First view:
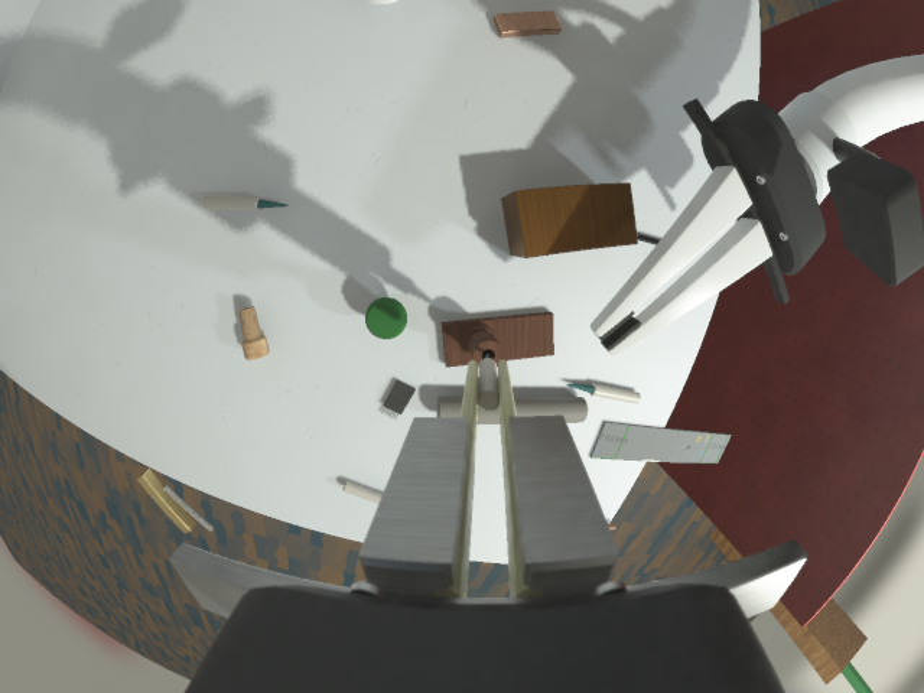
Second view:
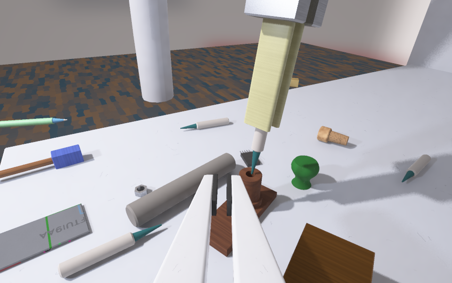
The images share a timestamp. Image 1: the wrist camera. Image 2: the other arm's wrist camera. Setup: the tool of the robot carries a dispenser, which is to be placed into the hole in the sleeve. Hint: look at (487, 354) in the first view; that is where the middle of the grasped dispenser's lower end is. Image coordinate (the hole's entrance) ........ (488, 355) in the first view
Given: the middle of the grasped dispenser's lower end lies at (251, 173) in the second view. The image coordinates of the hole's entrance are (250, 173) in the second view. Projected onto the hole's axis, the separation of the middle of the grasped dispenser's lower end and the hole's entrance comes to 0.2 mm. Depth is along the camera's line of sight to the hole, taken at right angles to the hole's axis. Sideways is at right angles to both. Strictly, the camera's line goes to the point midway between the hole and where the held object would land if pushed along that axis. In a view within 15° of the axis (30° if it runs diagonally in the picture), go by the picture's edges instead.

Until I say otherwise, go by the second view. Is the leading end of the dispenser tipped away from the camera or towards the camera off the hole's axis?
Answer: Towards
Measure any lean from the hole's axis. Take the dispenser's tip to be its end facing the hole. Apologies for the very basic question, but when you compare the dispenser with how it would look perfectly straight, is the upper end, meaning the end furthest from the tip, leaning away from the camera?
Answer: Yes
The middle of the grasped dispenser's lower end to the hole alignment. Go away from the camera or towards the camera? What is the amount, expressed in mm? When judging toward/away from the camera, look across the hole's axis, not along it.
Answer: 0.0 mm
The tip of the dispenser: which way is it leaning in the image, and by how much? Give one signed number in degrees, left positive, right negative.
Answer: 6°
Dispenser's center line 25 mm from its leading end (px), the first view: (487, 369)
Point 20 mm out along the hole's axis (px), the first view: (495, 367)
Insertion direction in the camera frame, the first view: [-0.10, -0.28, 0.95]
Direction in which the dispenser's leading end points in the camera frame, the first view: [0.06, -0.27, 0.96]
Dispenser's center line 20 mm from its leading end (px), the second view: (257, 150)
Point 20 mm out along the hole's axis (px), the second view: (252, 151)
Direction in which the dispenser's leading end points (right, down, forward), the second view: [-0.15, 0.90, 0.40]
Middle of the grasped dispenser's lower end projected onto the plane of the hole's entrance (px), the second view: (251, 174)
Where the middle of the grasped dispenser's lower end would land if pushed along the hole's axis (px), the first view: (487, 354)
